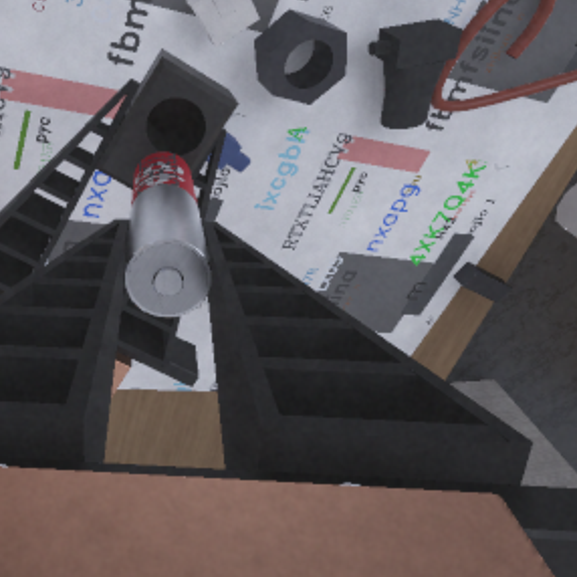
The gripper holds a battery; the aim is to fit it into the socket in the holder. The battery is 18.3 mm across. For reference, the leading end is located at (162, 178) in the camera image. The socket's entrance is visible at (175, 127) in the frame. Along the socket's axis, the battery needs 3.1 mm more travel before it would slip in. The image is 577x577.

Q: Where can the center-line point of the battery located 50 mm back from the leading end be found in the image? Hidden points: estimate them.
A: (166, 248)
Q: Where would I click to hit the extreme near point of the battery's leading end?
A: (160, 151)
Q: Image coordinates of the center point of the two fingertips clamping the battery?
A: (165, 228)
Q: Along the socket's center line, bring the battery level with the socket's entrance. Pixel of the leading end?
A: (162, 175)
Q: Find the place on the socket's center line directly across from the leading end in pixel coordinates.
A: (176, 129)
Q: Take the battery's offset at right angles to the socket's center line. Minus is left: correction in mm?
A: 5.3 mm
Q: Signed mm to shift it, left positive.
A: -5.3 mm
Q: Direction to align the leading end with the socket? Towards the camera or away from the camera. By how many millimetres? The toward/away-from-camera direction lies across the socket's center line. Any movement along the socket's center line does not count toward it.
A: towards, 15.8 mm
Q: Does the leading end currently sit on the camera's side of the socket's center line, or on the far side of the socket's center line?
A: far side
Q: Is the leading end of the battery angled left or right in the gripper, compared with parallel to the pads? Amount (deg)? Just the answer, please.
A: left, 1°
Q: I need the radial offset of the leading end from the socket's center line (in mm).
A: 16.6 mm
